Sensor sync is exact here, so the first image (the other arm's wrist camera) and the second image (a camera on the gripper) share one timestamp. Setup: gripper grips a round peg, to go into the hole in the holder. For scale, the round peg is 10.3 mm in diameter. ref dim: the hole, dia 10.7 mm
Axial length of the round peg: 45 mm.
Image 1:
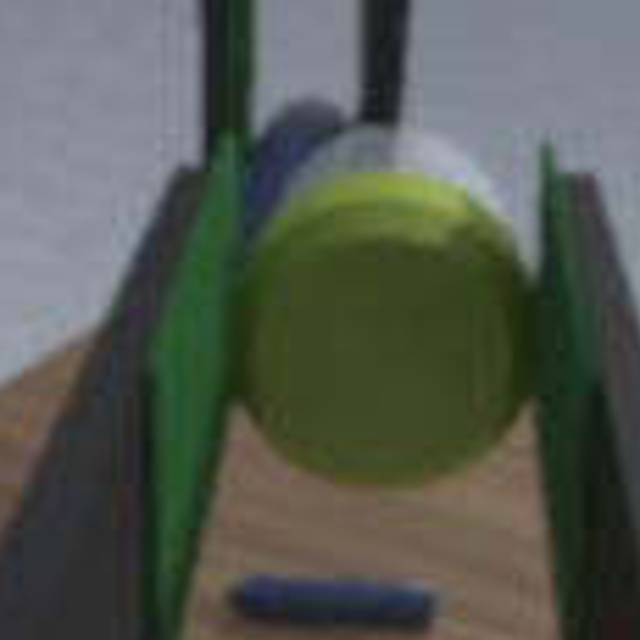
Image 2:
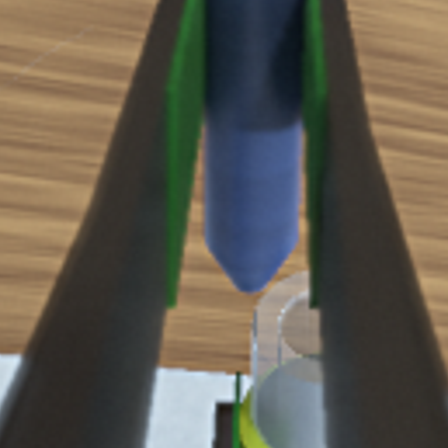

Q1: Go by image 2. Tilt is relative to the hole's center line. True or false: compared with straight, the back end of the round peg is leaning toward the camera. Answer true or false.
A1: false
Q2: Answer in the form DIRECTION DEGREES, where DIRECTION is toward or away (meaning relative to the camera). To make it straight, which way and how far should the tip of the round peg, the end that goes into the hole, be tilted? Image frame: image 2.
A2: away 7
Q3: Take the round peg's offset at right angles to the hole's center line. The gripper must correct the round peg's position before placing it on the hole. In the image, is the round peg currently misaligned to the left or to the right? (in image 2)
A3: To the left
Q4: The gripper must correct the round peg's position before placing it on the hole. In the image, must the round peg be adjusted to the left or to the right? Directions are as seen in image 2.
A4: To the right
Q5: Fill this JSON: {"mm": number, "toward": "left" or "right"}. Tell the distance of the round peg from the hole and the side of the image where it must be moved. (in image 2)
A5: {"mm": 9, "toward": "right"}
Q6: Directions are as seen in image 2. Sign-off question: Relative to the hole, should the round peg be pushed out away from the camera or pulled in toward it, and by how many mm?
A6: In toward the camera, 2 mm
